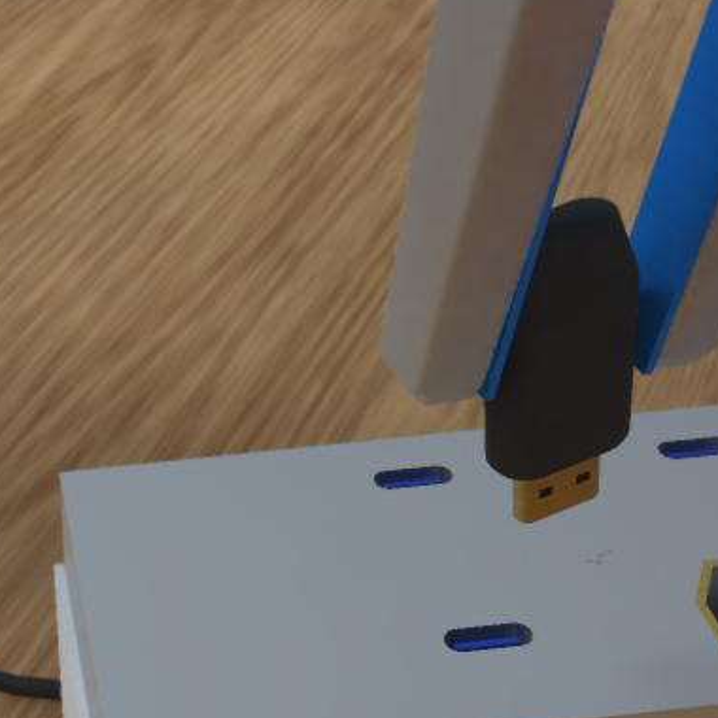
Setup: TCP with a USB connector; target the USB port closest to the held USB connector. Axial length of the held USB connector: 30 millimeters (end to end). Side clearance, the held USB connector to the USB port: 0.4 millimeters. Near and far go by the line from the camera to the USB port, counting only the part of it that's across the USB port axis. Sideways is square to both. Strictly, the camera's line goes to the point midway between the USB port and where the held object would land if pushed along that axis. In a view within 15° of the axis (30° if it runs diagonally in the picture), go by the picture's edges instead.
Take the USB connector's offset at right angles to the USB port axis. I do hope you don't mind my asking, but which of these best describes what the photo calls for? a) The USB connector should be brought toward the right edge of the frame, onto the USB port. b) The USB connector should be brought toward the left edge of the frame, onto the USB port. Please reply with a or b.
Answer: b

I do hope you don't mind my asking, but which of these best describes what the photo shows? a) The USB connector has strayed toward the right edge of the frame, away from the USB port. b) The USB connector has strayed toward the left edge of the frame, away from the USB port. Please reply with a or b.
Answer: a

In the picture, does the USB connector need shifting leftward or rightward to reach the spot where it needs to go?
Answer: It needs shifting leftward.

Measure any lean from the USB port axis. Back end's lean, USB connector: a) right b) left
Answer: b

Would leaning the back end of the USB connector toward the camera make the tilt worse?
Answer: Yes

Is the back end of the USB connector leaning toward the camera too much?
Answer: Yes

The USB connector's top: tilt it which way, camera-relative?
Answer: Away from the camera.

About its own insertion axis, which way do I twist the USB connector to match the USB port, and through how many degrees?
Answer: Clockwise, through 12 degrees.

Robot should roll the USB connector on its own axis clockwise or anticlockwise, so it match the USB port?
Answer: clockwise
